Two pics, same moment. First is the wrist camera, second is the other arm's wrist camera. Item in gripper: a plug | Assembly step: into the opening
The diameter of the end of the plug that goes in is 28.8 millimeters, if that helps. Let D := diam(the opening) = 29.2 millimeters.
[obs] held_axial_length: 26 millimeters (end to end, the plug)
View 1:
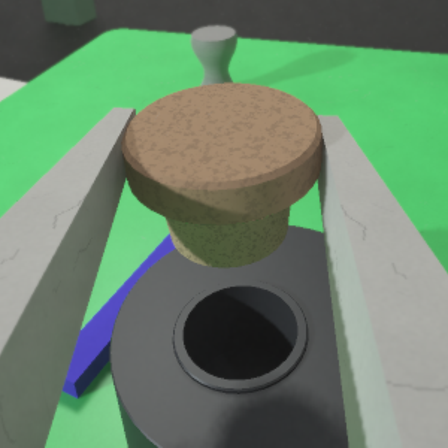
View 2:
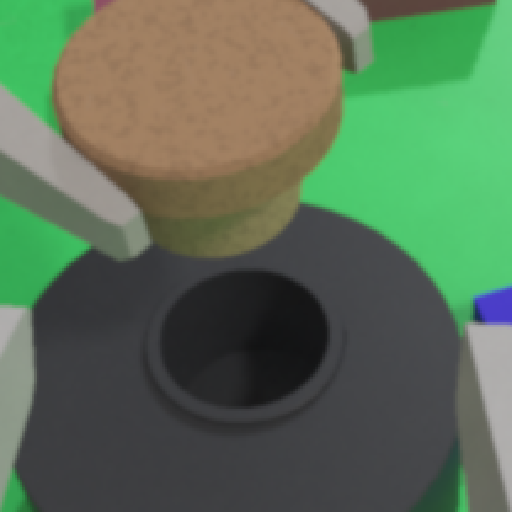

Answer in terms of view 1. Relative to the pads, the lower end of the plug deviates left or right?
right

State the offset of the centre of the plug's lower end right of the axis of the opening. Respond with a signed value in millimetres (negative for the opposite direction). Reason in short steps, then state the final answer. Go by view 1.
Lower end at (229, 225), opening at (240, 328)
Gap along the axis ≈ 35.2 mm
Pushed straight in, it lands at (237, 336)
Its miss has a component of 3.0 px left
Scale that way ≈ 3.98 px/mm
Offset = 3.0 / 3.98 = 0.8 mm
Answer: -0.8

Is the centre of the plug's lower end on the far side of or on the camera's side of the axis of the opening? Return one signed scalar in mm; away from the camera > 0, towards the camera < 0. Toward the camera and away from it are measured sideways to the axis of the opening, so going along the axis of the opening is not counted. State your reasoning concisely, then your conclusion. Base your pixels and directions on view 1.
View 1: lower end at (229, 225), opening at (240, 328)
View 2: lower end at (216, 191), opening at (244, 336)
Let g be the gap along the axis, d the offset away from view 1's camera, and s the offset to the right in view 1
s ≈ -0.8 mm
In view 1 it looks 21.5 mm out along the axis: 0.66 g + 0.75 d = 21.5
In view 2 it looks 22.4 mm out along the axis: 0.59 g - 0.61 d - 0.53 s = 22.4
Solving: g = 35.0 mm, d = -2.2 mm
Answer: -2.2
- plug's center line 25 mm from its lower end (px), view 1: (221, 128)
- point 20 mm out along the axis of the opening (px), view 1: (235, 269)
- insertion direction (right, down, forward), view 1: [0.05, 0.89, 0.45]
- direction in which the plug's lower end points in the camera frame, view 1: [0.05, 0.89, 0.46]
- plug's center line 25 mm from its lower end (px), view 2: (195, 70)
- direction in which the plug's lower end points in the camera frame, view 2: [0.07, 0.62, 0.78]
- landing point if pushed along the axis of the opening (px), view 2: (237, 326)

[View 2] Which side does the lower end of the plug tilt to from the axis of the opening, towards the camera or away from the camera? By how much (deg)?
towards, 1°
